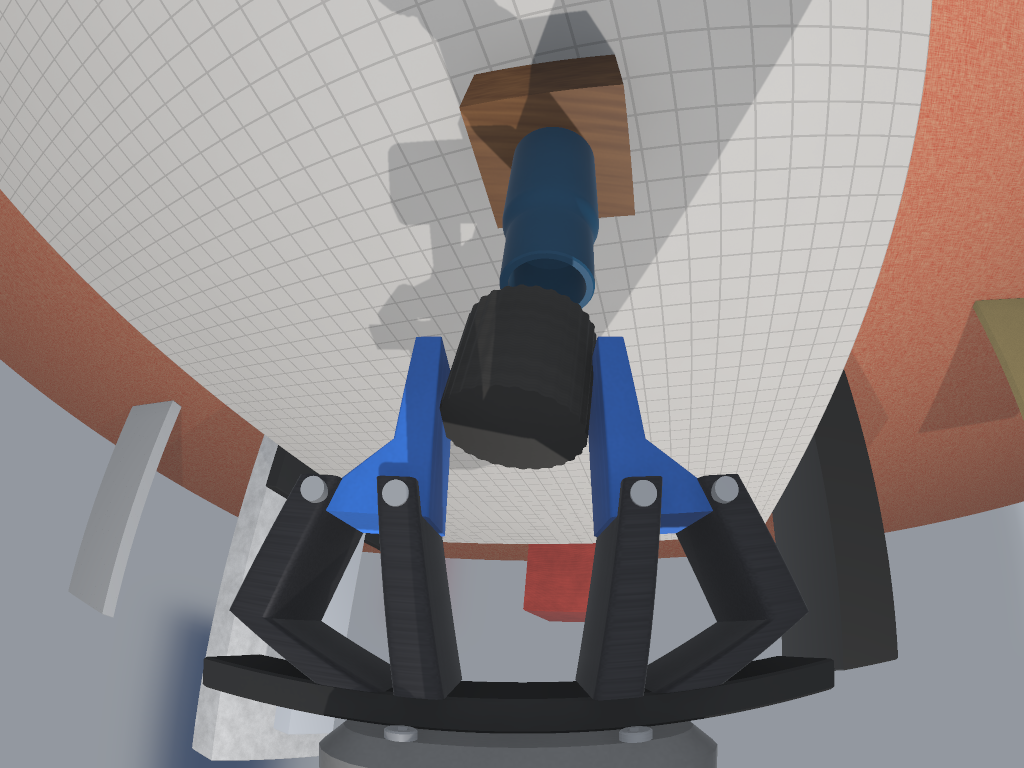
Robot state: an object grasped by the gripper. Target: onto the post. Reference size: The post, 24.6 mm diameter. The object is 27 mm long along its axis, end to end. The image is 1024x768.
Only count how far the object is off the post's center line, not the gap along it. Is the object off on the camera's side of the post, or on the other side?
the camera's side
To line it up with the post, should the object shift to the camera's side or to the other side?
the other side
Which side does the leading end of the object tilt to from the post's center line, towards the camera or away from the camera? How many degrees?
5 deg away
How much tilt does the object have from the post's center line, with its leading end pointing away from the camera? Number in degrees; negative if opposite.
+5
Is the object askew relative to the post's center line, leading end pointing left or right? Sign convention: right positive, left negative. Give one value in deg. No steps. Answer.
+5
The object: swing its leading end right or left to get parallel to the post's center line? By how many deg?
5 deg left
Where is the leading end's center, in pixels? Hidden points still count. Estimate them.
(531, 334)
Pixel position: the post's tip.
(546, 287)
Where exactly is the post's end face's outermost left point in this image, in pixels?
(501, 284)
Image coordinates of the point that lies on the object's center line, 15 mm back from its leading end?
(520, 386)
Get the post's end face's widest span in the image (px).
92
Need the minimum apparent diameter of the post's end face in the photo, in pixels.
64
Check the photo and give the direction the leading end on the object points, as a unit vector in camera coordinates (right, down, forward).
[0.17, -0.78, 0.60]
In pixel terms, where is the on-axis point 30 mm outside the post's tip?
(540, 385)
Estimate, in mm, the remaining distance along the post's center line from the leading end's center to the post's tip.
18 mm
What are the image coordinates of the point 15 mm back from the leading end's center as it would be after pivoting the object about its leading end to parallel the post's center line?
(526, 389)
